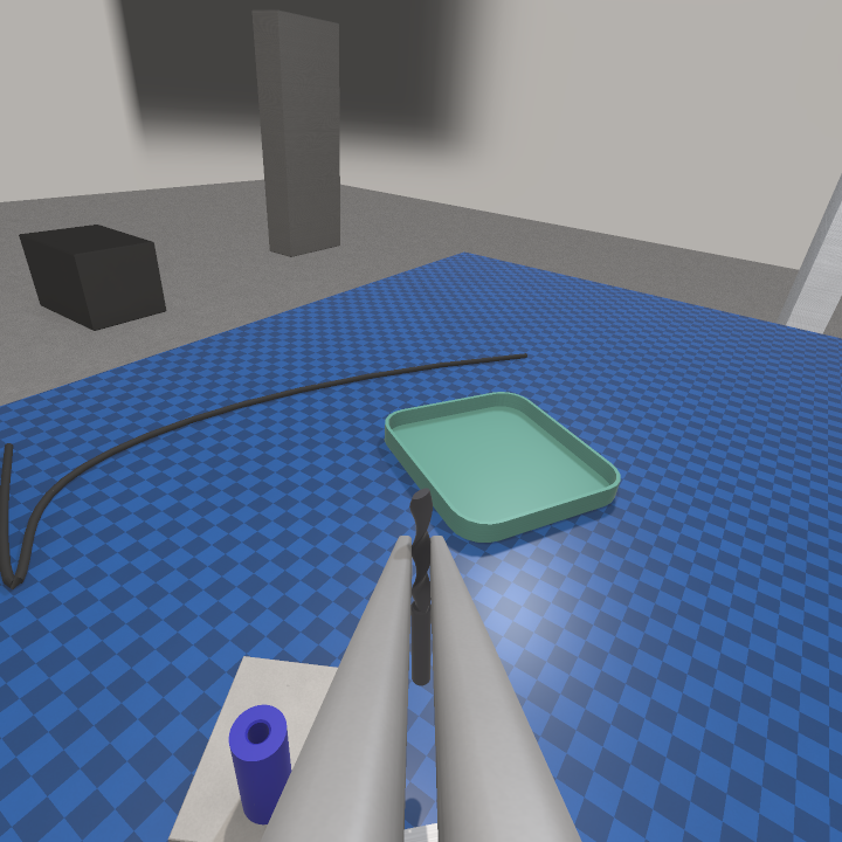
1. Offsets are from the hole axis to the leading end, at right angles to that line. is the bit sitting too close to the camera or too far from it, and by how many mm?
too far from the camera, 9.4 mm
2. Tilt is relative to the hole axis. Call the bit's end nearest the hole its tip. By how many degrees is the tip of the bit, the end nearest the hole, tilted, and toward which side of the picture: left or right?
4° to the right
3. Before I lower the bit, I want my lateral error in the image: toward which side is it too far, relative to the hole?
The right.
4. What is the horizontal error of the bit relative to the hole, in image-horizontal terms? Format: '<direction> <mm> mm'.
right 50.9 mm
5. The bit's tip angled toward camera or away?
toward
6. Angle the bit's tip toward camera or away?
away
